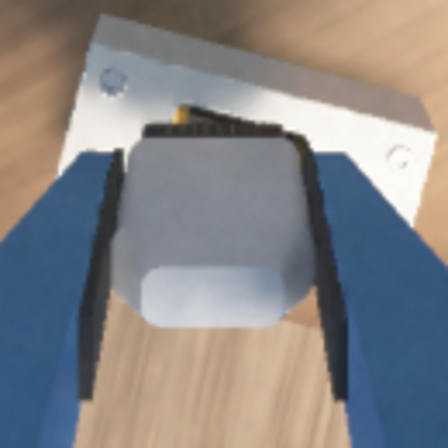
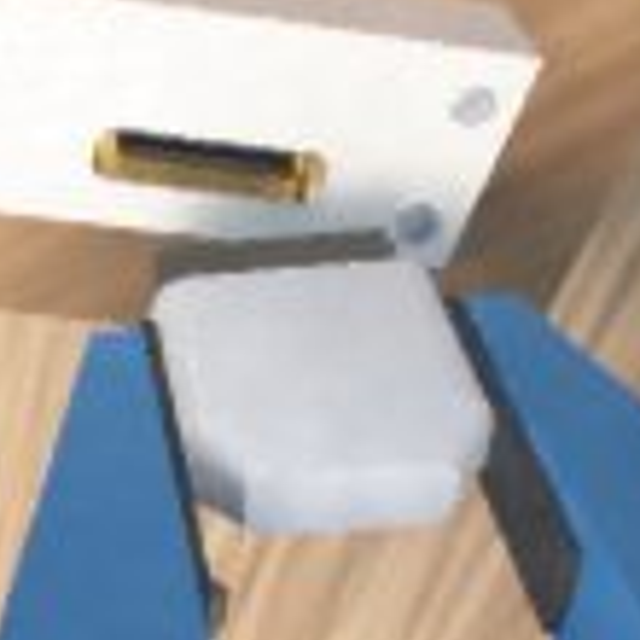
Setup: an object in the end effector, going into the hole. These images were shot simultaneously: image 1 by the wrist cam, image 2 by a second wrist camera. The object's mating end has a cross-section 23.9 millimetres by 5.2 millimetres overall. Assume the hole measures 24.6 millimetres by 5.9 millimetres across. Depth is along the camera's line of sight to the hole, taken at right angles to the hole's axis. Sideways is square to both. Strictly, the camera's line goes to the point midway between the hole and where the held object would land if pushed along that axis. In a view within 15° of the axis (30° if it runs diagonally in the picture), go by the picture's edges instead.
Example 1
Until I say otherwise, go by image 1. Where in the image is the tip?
(213, 137)

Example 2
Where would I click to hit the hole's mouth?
(241, 134)

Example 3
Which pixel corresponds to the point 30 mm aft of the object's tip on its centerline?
(213, 262)

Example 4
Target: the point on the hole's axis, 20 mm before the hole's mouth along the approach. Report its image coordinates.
(244, 205)

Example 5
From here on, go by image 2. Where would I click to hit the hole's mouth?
(209, 166)

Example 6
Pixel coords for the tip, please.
(270, 257)

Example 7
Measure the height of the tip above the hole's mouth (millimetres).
10.3 mm

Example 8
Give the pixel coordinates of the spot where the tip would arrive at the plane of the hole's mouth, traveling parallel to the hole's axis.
(252, 203)

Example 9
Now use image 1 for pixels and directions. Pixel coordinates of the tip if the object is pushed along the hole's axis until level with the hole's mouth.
(213, 106)

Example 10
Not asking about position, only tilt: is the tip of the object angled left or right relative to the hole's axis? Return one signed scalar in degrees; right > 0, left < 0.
0

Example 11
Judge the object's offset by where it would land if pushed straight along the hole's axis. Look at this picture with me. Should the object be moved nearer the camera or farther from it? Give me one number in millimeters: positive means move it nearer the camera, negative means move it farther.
-5.2 mm

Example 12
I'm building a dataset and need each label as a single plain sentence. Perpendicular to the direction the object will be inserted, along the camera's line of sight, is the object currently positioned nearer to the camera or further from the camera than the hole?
It is positioned nearer to the camera.

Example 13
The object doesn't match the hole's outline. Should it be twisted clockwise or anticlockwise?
clockwise

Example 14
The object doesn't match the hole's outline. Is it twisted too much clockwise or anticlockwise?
anticlockwise
